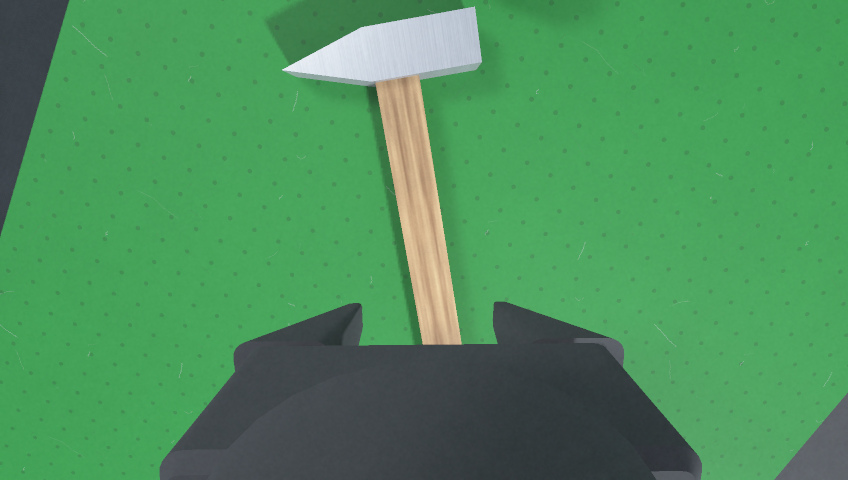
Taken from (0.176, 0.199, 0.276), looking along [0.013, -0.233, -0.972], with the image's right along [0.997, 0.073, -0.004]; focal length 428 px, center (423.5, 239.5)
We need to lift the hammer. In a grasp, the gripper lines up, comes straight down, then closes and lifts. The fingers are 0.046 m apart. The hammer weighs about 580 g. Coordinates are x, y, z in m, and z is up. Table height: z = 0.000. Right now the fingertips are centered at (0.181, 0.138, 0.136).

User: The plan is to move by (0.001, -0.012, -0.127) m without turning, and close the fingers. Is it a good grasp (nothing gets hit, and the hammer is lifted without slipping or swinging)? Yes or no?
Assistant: No
